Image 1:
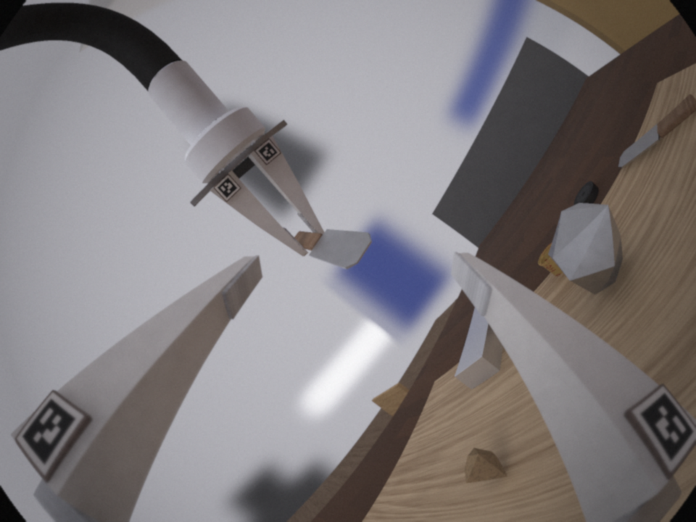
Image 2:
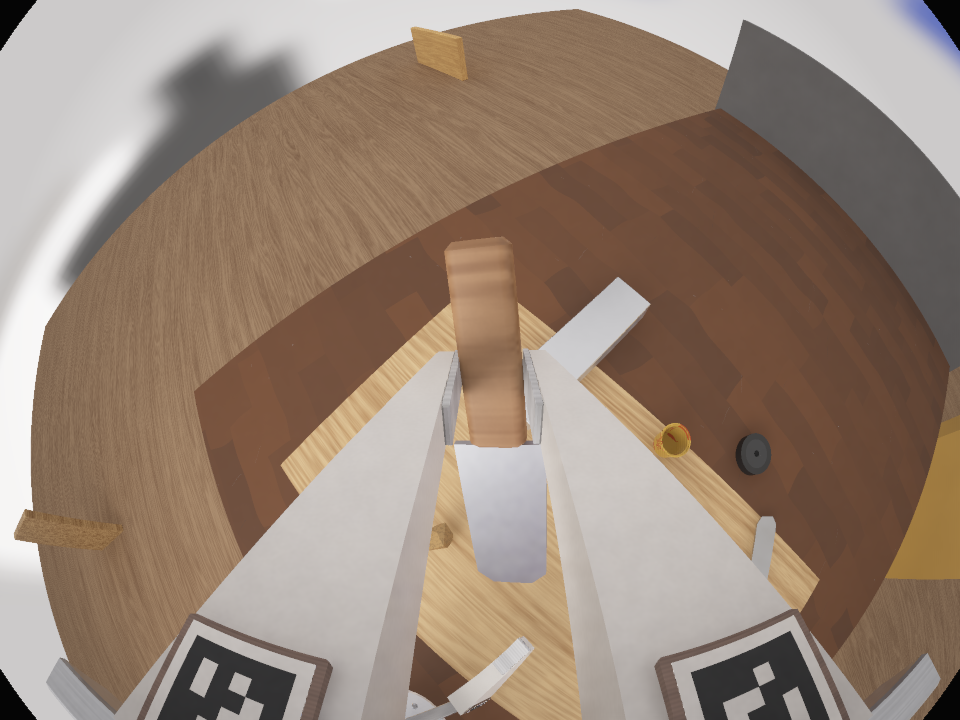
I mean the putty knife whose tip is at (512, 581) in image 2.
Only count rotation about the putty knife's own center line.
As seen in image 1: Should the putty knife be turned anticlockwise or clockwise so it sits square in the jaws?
clockwise

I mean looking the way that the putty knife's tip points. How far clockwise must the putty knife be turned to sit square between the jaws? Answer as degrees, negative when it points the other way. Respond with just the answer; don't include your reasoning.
-9

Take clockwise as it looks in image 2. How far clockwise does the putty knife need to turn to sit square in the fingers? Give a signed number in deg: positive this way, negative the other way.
-9
